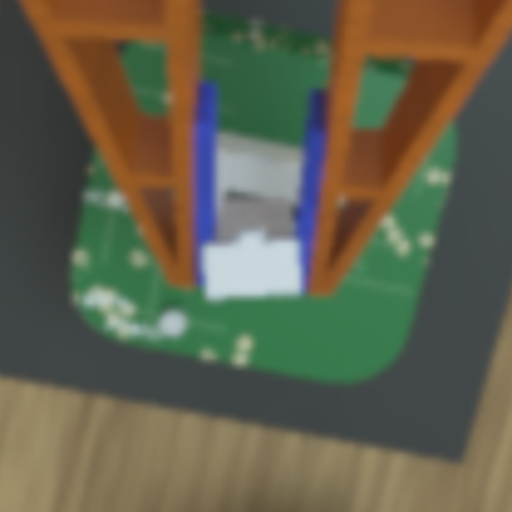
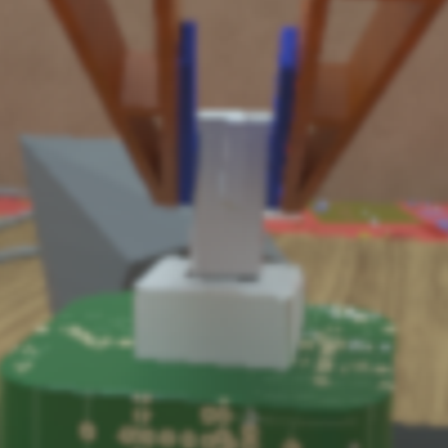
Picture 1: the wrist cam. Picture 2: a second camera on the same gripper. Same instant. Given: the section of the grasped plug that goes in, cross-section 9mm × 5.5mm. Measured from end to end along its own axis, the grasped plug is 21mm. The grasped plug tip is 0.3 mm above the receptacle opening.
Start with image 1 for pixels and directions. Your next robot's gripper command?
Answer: Turn the grasped plug 16° clockwise, as seen from its tail end. Then guide it straight in.

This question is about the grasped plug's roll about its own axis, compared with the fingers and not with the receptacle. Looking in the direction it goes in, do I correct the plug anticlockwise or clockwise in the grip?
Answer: clockwise

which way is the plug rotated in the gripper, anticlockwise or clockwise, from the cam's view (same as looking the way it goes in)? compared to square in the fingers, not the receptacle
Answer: anticlockwise
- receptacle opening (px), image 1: (256, 218)
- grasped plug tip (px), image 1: (255, 218)
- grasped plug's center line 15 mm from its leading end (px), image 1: (253, 253)
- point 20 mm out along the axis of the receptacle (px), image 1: (258, 269)
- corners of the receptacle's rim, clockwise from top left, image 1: (224, 188), (298, 203), (288, 248), (215, 233)
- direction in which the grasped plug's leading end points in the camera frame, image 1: [-0.02, -0.22, 0.97]
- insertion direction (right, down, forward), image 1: [-0.04, -0.24, 0.97]
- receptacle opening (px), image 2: (223, 274)
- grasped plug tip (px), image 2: (224, 272)
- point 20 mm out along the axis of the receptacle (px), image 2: (228, 122)
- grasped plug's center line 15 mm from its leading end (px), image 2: (231, 158)
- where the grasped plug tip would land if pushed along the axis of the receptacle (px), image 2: (224, 274)
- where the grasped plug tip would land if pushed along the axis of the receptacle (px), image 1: (255, 218)

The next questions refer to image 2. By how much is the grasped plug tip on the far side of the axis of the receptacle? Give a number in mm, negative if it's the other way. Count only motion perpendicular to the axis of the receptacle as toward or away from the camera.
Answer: -0.1
